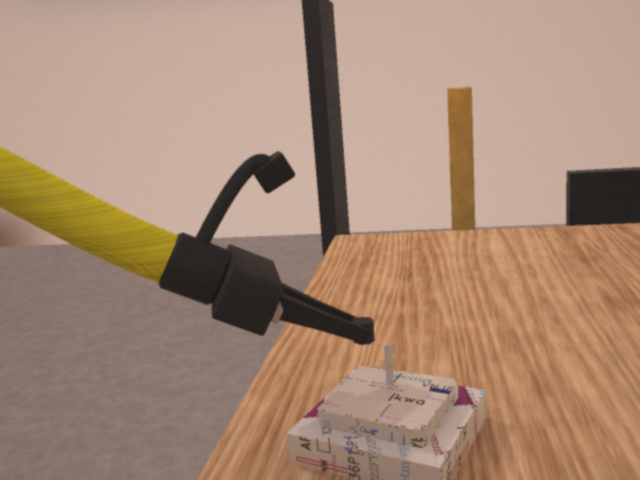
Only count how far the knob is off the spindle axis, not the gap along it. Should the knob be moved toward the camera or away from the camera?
toward the camera

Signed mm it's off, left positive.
22 mm

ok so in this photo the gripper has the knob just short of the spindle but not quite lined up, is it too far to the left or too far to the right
too far to the left
